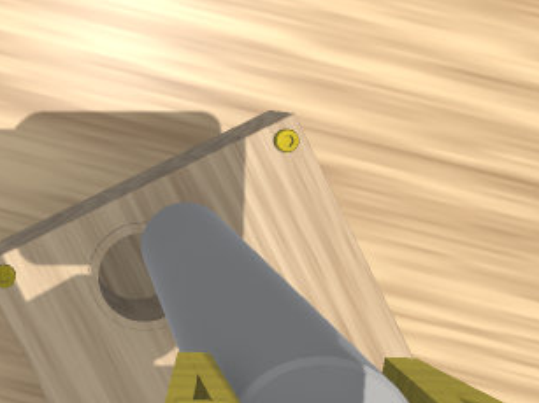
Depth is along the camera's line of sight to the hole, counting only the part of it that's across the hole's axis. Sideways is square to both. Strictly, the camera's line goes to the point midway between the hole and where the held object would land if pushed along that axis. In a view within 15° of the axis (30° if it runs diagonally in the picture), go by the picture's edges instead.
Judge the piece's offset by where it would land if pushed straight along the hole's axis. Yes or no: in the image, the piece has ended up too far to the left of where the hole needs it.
No
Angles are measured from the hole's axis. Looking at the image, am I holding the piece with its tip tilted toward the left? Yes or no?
No
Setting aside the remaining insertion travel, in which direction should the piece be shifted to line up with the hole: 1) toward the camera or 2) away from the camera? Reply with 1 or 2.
2
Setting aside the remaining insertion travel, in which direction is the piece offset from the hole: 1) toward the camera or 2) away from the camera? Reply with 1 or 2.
1
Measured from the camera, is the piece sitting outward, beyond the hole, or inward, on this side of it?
Inward
